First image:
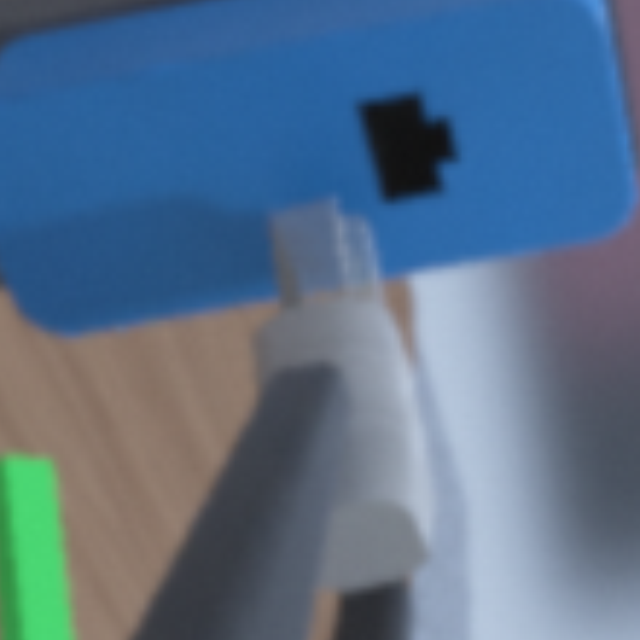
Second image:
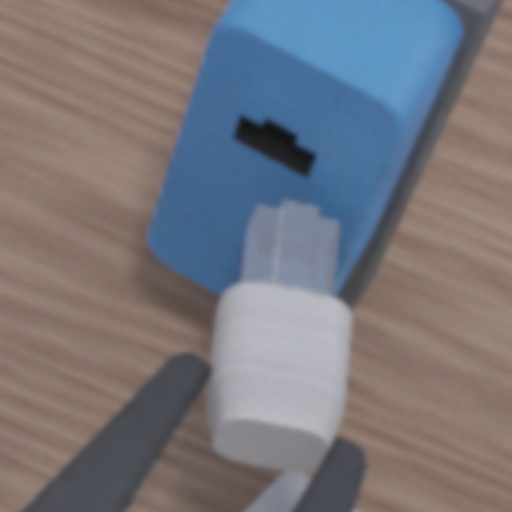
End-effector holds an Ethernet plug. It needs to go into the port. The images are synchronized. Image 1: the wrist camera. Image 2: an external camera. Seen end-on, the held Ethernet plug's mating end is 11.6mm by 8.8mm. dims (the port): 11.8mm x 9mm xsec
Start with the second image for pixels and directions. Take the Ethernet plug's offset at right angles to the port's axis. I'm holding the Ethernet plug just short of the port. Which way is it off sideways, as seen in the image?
Right.

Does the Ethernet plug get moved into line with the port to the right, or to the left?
left

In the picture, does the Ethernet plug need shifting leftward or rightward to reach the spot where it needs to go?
It needs shifting leftward.

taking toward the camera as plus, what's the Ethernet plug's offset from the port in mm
-9.9 mm

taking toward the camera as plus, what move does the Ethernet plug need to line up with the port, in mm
+9.9 mm

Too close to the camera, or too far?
Too far.

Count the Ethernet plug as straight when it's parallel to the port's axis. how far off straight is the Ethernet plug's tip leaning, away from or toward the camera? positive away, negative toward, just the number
+8.3°

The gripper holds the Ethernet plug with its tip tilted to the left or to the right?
The tip is tilted to the left.

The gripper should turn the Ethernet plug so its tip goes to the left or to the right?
So the tip goes to the right.
